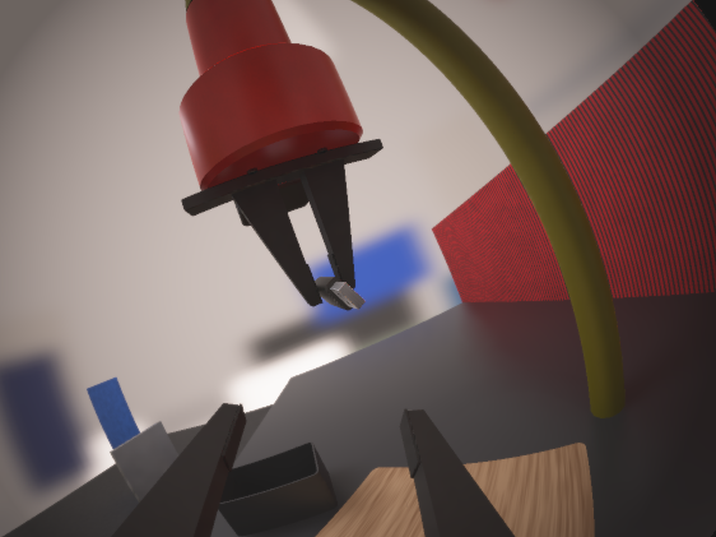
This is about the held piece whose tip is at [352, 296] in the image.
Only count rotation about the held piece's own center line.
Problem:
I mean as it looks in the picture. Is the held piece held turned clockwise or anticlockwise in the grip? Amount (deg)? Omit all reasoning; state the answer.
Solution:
anticlockwise, 26 degrees
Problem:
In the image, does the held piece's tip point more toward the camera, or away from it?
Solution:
toward
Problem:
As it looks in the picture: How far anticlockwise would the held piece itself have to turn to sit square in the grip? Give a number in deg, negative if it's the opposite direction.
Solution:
-26
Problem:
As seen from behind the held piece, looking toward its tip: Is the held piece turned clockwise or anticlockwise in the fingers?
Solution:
clockwise
